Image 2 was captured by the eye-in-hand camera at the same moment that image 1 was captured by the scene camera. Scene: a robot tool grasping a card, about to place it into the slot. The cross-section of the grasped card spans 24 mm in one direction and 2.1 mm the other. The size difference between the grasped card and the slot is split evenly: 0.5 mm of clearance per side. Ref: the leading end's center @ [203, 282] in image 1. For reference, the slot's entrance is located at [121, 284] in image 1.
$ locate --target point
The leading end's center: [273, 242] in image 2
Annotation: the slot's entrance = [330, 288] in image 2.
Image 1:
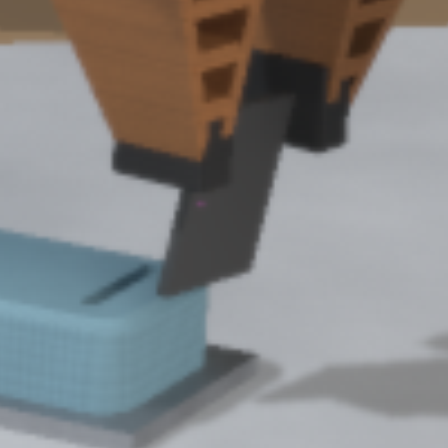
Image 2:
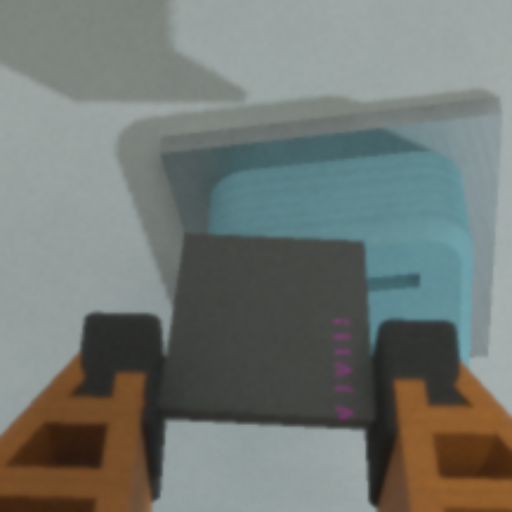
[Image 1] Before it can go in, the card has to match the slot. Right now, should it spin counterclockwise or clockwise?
counterclockwise
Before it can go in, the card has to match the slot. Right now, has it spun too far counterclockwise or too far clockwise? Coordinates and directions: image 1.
clockwise
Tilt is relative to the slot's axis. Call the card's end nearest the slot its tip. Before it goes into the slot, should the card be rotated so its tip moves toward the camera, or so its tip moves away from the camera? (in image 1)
It should be rotated so its tip moves toward the camera.
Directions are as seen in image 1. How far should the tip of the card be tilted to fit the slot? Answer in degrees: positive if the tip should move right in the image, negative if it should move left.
+10°
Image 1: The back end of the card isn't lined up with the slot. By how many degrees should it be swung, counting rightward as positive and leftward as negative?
-10°
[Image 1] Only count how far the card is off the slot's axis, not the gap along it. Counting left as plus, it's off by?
-13.4 mm
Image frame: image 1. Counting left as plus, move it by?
13.4 mm
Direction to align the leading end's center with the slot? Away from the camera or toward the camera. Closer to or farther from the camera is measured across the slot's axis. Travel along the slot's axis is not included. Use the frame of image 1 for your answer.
Toward
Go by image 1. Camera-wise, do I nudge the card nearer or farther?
nearer
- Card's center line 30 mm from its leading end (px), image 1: [245, 113]
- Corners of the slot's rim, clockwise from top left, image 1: [77, 302], [146, 263], [163, 267], [94, 305]
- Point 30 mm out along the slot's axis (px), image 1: [130, 105]
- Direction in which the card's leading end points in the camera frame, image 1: [-0.22, 0.93, 0.31]
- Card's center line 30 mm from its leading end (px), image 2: [266, 406]
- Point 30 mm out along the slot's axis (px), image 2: [338, 475]
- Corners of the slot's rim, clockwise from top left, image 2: [242, 289], [419, 273], [420, 287], [246, 302]
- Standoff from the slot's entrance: 0.7 mm
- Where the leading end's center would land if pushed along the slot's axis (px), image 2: [274, 238]
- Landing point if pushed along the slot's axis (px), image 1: [203, 287]
